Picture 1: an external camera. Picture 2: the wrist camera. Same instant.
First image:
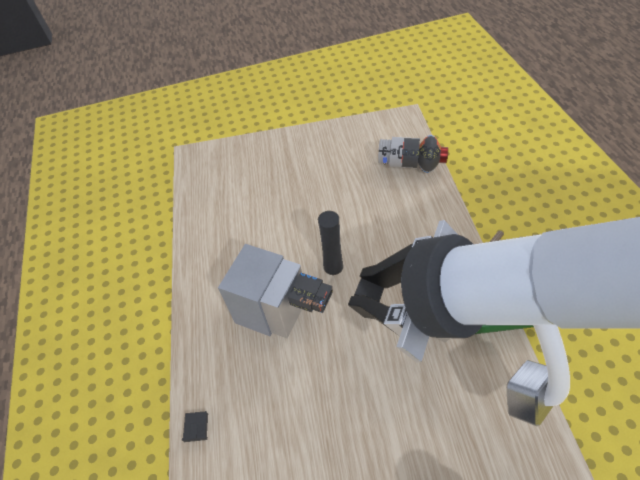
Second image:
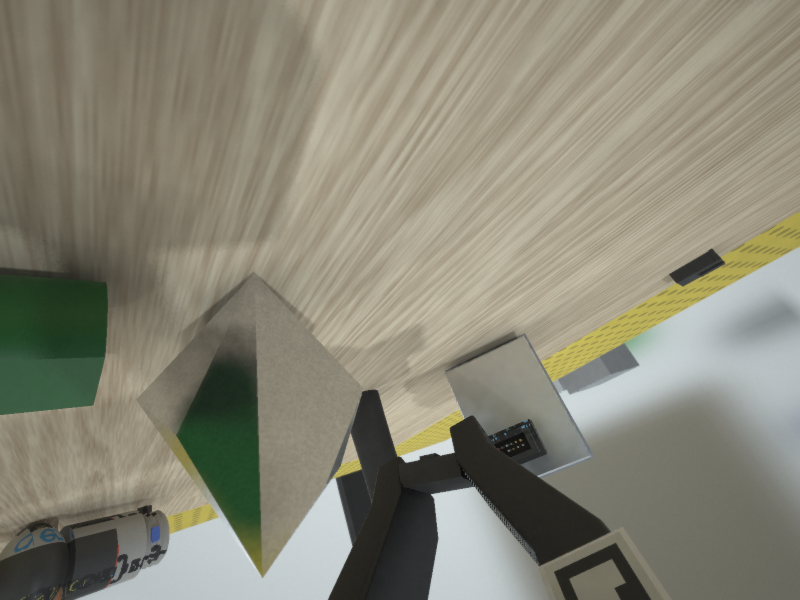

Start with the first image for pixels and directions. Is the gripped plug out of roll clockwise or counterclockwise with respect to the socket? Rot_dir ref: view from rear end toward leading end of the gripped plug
Clockwise
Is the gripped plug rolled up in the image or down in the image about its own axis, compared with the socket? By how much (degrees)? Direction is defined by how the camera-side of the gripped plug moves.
Up, 10°
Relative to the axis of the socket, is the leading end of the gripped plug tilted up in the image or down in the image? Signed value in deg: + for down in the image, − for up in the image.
-5
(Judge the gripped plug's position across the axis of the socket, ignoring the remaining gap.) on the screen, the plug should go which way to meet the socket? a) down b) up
a
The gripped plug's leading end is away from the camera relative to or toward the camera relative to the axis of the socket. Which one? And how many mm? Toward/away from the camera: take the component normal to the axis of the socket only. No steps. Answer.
Away, 6.0 mm
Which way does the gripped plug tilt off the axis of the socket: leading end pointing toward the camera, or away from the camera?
Toward
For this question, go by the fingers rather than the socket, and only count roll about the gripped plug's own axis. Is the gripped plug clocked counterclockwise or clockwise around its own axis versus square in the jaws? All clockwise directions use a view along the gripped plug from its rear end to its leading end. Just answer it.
Clockwise
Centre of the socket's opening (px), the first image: (327, 299)
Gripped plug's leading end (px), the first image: (356, 287)
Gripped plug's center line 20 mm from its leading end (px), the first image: (377, 296)
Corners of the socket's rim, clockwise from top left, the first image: (331, 288), (332, 292), (323, 310), (323, 306)
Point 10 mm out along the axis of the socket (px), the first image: (338, 303)
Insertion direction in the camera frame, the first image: [-0.92, -0.27, 0.29]
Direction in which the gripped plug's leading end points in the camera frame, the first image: [-0.92, -0.39, 0.07]
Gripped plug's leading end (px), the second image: (453, 480)
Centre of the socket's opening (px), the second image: (505, 449)
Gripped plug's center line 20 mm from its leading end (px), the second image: (432, 471)
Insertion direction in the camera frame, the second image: [0.36, 0.32, 0.87]
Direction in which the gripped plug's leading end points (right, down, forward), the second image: [0.46, 0.50, 0.73]
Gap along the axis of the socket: 20.7 mm
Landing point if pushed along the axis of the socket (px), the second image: (465, 474)
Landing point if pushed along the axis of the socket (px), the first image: (335, 280)
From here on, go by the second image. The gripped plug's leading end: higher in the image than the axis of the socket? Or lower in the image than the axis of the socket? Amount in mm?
Lower, 9.8 mm
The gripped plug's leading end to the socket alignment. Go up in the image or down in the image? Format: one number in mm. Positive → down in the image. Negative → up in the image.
-9.8
